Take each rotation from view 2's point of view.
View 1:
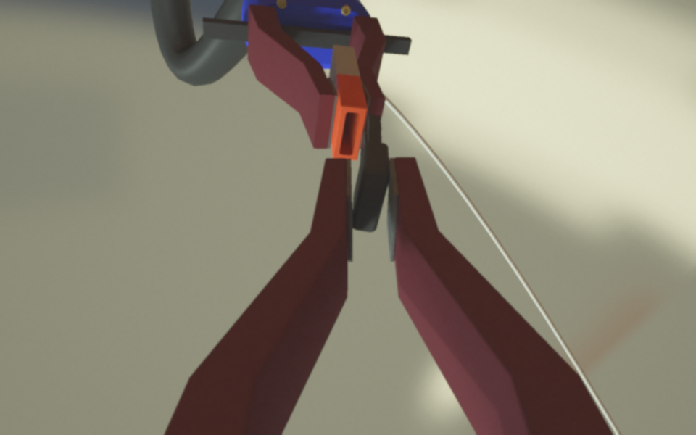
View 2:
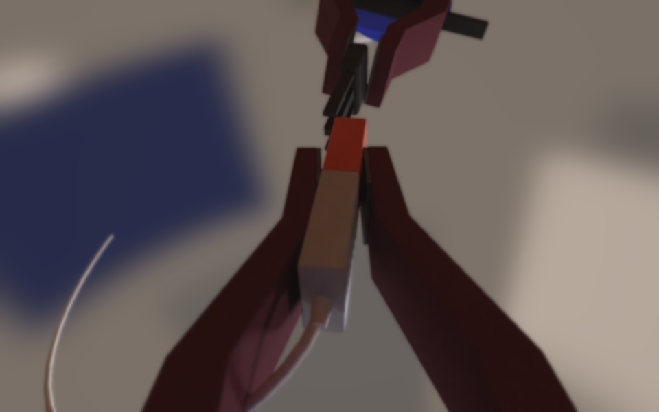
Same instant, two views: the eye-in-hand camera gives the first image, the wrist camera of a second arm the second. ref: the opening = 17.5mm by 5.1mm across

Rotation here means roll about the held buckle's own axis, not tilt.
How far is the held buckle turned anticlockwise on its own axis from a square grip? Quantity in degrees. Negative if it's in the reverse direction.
+11.2
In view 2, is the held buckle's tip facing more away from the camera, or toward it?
Toward
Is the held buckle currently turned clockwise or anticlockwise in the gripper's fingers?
Anticlockwise
